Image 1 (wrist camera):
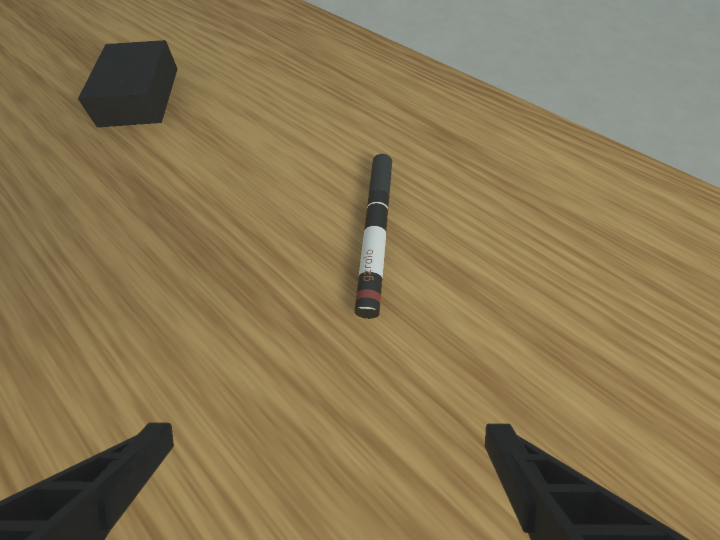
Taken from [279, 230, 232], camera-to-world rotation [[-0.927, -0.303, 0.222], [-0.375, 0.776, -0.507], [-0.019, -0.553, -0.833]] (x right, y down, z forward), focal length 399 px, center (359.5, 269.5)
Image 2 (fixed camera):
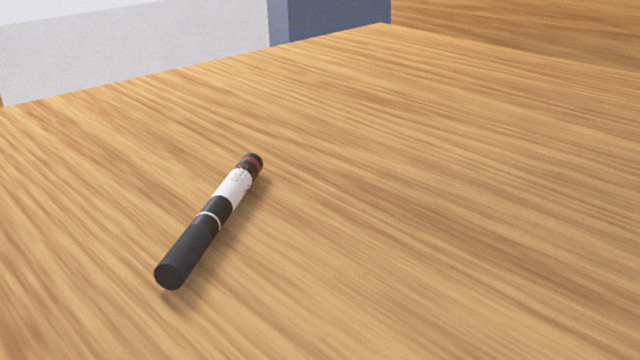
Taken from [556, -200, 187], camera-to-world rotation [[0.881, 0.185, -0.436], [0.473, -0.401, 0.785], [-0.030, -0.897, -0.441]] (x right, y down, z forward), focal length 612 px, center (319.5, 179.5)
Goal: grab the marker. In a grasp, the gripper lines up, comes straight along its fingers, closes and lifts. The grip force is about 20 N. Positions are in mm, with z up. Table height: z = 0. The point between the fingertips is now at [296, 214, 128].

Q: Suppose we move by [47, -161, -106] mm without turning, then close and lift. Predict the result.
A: The fingers miss it, and close on air.

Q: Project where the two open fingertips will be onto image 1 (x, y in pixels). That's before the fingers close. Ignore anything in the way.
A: [320, 213] and [430, 212]

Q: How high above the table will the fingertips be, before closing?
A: 22 mm

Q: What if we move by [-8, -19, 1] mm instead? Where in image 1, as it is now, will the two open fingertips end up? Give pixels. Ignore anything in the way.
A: [240, 374] and [530, 374]

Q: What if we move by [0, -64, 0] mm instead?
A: [292, 242] and [527, 241]

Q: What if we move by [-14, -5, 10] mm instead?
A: [216, 428] and [561, 429]

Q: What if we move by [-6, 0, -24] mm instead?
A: [224, 459] and [485, 460]

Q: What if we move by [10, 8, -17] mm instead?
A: [150, 461] and [426, 462]

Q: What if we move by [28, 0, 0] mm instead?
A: [85, 392] and [376, 392]
